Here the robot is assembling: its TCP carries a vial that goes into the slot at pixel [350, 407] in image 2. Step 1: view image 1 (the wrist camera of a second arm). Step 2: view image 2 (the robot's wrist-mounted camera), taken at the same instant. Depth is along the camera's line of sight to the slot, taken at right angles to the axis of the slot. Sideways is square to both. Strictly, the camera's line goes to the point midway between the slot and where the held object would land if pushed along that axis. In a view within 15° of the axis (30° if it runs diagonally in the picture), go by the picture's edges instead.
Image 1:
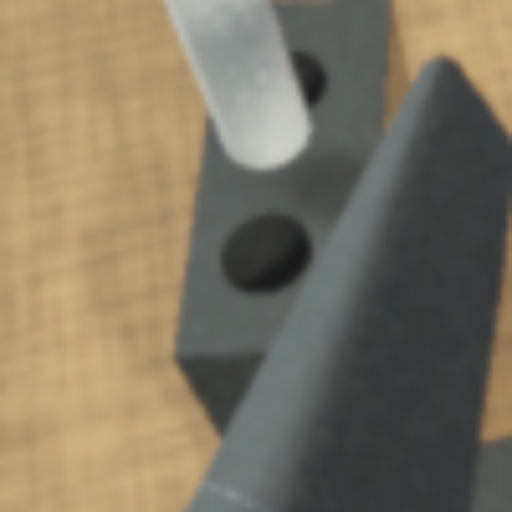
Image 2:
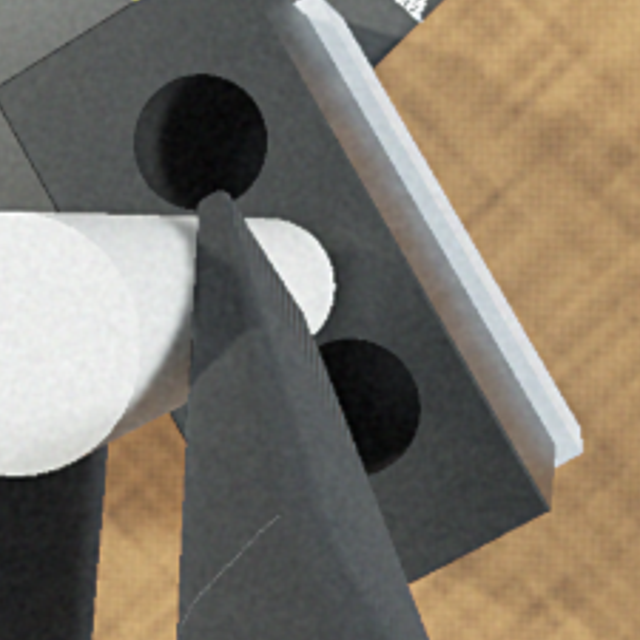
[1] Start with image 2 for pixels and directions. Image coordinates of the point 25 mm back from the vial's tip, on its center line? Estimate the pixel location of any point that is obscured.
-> (234,293)
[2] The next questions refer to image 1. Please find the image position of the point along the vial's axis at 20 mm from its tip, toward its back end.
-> (247,79)
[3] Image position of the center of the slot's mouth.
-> (285,84)
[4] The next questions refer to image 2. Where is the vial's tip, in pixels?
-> (267,285)
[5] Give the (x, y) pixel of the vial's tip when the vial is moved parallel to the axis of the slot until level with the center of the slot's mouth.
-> (280,284)
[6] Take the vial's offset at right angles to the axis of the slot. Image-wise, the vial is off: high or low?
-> High
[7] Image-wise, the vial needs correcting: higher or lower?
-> Lower
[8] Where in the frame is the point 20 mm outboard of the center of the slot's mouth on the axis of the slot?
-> (329,423)
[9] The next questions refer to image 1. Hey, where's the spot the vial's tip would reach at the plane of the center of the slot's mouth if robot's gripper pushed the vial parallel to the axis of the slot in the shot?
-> (276,159)
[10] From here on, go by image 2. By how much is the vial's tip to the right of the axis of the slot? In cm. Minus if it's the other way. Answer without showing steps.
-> -0.9
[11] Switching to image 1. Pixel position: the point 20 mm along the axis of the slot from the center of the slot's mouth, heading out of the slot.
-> (268,32)
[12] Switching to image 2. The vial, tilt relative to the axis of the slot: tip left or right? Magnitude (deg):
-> left, 1.3°
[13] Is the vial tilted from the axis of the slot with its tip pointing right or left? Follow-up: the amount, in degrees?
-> left, 1.3°
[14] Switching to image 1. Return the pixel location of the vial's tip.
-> (267,134)
